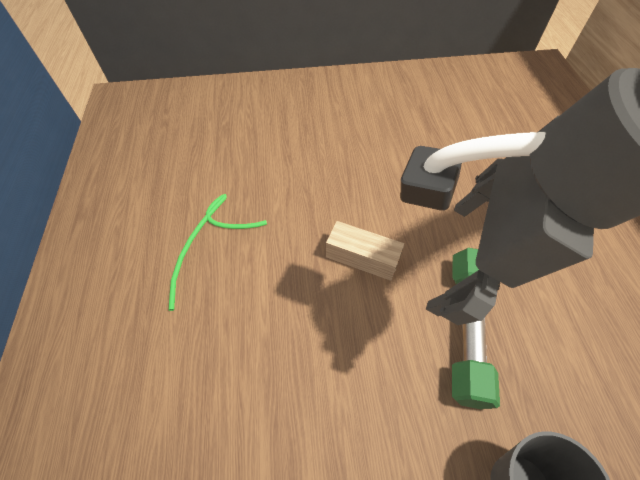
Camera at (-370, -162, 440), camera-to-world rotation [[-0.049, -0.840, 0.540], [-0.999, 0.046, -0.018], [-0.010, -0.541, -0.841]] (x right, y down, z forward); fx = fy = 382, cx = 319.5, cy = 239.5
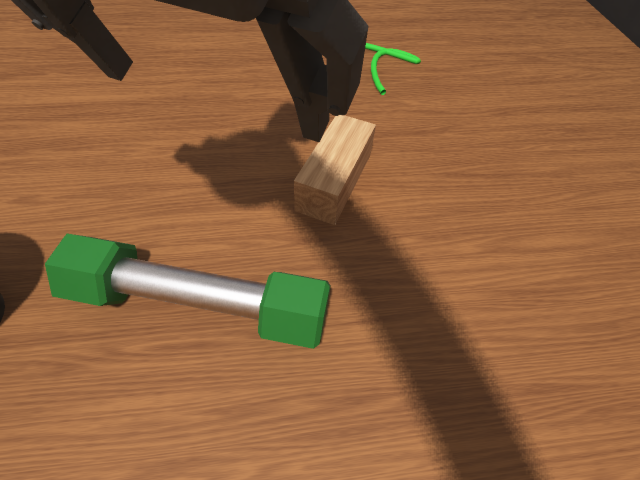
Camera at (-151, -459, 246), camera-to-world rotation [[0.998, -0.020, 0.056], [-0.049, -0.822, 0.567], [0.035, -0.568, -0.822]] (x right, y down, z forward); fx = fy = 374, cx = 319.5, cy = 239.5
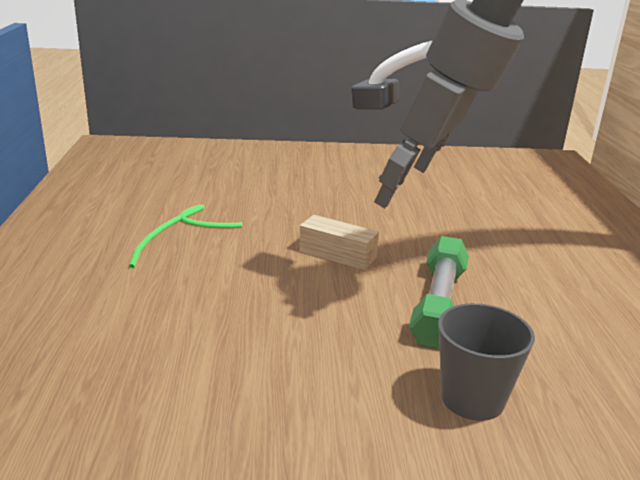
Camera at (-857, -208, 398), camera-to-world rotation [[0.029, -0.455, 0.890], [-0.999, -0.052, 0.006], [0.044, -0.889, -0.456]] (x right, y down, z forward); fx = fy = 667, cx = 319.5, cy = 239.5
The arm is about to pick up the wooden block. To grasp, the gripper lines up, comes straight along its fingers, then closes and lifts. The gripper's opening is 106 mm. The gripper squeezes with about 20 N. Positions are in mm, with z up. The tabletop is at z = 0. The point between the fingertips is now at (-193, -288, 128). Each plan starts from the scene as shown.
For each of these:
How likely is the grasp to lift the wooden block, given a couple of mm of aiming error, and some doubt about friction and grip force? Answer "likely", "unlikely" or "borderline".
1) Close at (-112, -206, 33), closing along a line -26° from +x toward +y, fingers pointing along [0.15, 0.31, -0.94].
likely
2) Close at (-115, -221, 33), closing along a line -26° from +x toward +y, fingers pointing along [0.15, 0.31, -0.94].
likely
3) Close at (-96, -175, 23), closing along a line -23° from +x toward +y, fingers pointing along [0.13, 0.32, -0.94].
borderline
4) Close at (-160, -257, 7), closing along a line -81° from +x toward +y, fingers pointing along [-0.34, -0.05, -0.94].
unlikely
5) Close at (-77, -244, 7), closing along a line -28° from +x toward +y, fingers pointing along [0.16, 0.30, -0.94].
unlikely
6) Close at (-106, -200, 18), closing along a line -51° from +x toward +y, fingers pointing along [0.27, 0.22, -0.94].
likely
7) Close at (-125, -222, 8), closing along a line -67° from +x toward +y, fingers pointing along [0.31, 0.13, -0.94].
likely
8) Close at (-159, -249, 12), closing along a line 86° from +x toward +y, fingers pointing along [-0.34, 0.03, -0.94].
unlikely
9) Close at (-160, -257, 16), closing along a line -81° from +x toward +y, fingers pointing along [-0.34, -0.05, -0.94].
unlikely
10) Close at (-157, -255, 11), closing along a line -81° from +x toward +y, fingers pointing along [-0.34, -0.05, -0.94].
unlikely
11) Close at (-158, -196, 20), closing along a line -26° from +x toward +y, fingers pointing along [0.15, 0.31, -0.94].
unlikely
